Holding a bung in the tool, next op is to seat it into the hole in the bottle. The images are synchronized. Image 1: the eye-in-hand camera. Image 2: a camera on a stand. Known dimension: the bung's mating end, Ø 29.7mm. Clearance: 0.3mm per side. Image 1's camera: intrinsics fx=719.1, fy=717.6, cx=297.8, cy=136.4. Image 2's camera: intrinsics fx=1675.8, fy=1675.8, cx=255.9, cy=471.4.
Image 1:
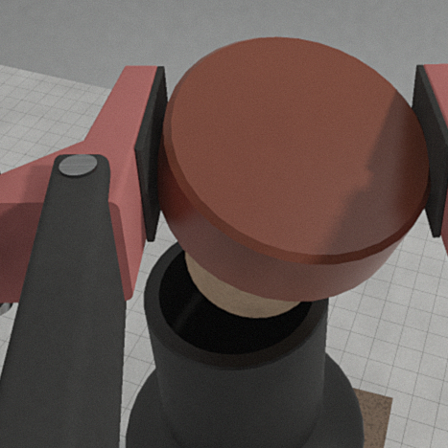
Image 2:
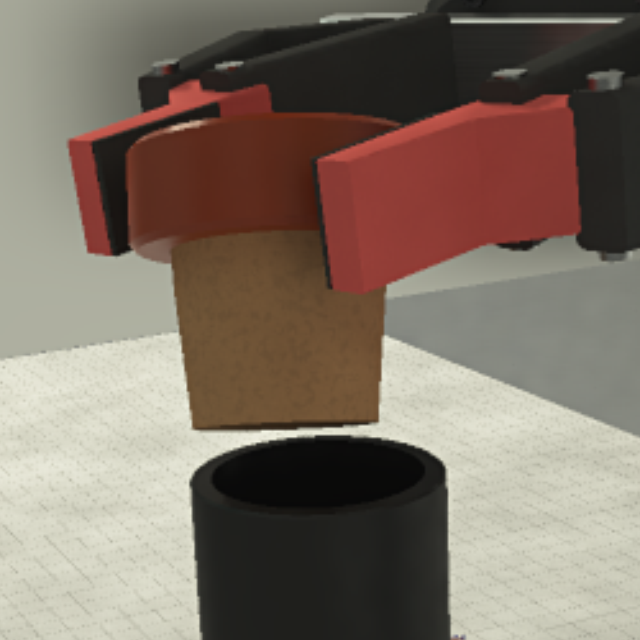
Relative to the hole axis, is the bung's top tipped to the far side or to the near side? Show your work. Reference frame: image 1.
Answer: Bottom at [253, 253]
30 mm back along its center line: [289, 168]
If it were straight, that would be at [248, 132]
The difference has a component of 30.6 px to the near side
At about 4.02 px/mm, that's 30.6 / 4.02 = 7.6 mm
Its top leans asin(7.6 / 30) = 15° that way, so its bottom points to the far side
Answer: near side
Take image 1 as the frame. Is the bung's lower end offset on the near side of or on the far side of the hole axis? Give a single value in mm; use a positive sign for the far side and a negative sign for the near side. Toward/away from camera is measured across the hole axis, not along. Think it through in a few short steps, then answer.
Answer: Image 1: bottom at [253, 253], hole at [236, 287]
Image 2: bottom at [285, 426], hole at [317, 472]
Let g be the gap along the axis, d the offset away from image 1's camera, and s the offset to the right in image 1
s ≈ 3.5 mm
In image 1 it looks 6.2 mm out along the axis: 0.62 g + 0.78 d - 0.02 s = 6.2
In image 2 it looks 6.7 mm out along the axis: 0.95 g - 0.24 d + 0.2 s = 6.7
Solving: g = 7.0 mm, d = 2.5 mm
Answer: +2.5
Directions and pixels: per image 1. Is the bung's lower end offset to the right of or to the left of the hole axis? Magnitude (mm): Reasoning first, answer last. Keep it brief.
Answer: Bottom at [253, 253], hole at [236, 287]
Gap along the axis ≈ 6.9 mm
Pushed straight in, it lands at [254, 276]
Its miss has a component of 17.6 px right
Scale that way ≈ 5.1 px/mm
Offset = 17.6 / 5.1 = 3.5 mm
Answer: right, 3.5 mm
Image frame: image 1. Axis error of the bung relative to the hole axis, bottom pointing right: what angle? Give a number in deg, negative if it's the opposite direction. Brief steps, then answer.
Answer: Bottom at [253, 253]
30 mm back along its center line: [289, 168]
If it were straight, that would be at [248, 132]
The difference has a component of 38.3 px right
At about 6.16 px/mm, that's 38.3 / 6.16 = 6.2 mm
Its top leans asin(6.2 / 30) = 12° that way, so its bottom points left
Answer: -12
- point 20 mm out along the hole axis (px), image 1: [232, 215]
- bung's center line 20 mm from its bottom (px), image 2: [279, 283]
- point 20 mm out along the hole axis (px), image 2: [311, 333]
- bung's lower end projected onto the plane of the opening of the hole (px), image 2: [287, 473]
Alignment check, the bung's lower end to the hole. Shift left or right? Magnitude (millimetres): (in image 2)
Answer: right, 4.2 mm
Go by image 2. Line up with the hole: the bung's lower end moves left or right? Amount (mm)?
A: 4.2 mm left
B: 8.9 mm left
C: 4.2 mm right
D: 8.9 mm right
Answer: C
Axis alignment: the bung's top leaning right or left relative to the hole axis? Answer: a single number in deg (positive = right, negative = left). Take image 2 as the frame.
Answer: +1
